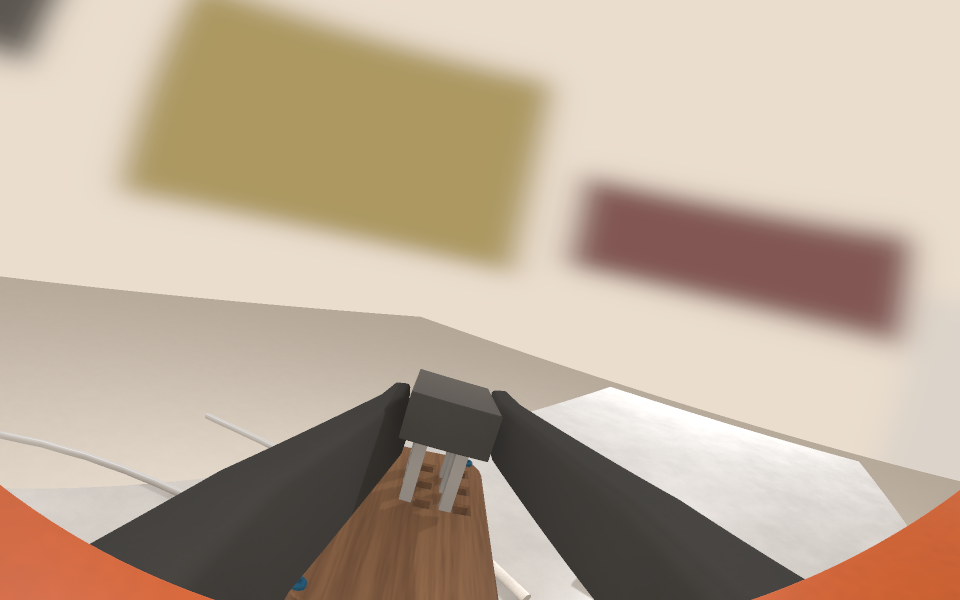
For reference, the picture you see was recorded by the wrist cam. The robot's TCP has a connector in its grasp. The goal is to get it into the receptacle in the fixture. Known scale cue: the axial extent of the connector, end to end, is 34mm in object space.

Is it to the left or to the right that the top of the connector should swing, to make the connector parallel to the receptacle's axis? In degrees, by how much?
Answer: 5° left
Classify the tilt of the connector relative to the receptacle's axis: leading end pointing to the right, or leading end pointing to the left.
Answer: Left
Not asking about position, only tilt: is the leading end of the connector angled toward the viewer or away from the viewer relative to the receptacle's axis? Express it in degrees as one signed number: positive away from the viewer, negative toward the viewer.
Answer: -5
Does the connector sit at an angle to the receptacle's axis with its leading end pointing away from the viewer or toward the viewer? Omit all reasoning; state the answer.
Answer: Toward
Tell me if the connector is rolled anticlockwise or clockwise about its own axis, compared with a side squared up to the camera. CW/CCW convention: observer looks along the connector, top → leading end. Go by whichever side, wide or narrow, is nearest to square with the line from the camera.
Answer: Anticlockwise
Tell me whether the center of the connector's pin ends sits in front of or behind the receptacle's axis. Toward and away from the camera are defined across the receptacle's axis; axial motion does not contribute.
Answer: In front
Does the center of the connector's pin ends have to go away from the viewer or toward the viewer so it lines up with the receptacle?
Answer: Away
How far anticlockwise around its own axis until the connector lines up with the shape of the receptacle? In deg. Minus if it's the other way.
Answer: 0
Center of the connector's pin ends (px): (426, 486)
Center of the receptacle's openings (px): (442, 487)
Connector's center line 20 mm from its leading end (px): (443, 431)
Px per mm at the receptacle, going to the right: 3.0
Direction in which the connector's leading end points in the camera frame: [-0.29, 0.96, -0.04]
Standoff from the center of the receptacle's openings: 2.0 mm
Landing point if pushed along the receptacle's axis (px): (425, 491)
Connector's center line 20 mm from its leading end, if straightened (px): (437, 432)
